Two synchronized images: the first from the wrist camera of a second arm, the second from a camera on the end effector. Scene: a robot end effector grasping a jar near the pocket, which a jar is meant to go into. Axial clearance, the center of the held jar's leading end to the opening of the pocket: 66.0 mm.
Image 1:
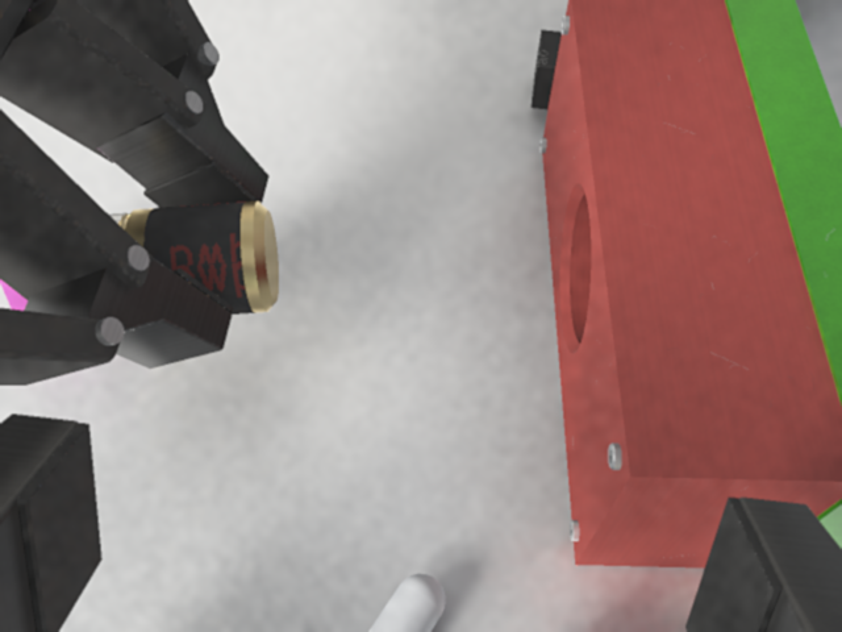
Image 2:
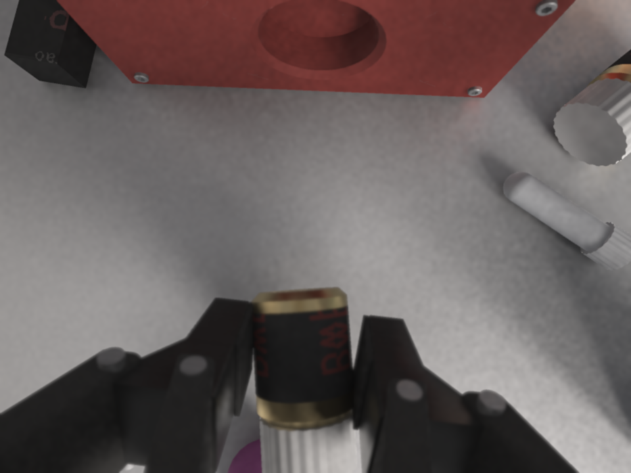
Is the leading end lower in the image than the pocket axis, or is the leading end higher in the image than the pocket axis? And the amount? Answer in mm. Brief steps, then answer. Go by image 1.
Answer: Leading end at [272, 256], pocket at [573, 269]
Gap along the axis ≈ 66.0 mm
Pushed straight in, it lands at [572, 262]
Its miss has a component of 6.8 px up in the image
Scale that way ≈ 4.6 px/mm
Offset = 6.8 / 4.6 = 1.5 mm
Final answer: 1.5 mm higher
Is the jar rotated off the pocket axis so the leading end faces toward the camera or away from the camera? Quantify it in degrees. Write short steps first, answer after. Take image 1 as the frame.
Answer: Leading end at [272, 256]
20 mm back along its center line: [180, 262]
If it were straight, that would be at [181, 254]
The difference has a component of 1.8 px toward the camera
At about 1.44 px/mm, that's 1.8 / 1.44 = 1.2 mm
Its tail end leans asin(1.2 / 20) = 3° that way, so its leading end points away from the camera
Final answer: 3 degrees away
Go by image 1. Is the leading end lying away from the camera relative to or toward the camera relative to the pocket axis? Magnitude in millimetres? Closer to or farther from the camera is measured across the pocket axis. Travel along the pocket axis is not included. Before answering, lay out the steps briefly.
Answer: Image 1: leading end at [272, 256], pocket at [573, 269]
Image 2: leading end at [298, 290], pocket at [318, 45]
Let g be the gap along the axis, d the offset away from image 1's camera, and s the offset downward in image 1
s ≈ -1.5 mm
In image 1 it looks 65.3 mm out along the axis: 0.98 g + 0.18 d = 65.3
In image 2 it looks -2.4 mm across the axis (right is positive): -0.58 d + 0.81 s = -2.4
Solving: g = 66.3 mm, d = 2.0 mm
Final answer: 2.0 mm away
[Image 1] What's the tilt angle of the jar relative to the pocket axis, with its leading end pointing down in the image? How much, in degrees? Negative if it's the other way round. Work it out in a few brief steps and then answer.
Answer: Leading end at [272, 256]
20 mm back along its center line: [180, 262]
If it were straight, that would be at [181, 254]
The difference has a component of 8.1 px down in the image
At about 4.56 px/mm, that's 8.1 / 4.56 = 1.8 mm
Its tail end leans asin(1.8 / 20) = 5° that way, so its leading end points up in the image
Final answer: -5
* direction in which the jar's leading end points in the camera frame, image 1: [1.00, -0.07, 0.04]
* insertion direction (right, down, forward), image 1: [1.00, 0.02, -0.01]
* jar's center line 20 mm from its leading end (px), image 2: [304, 370]
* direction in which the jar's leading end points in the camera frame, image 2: [-0.07, -0.99, 0.11]
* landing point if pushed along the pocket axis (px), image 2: [309, 46]
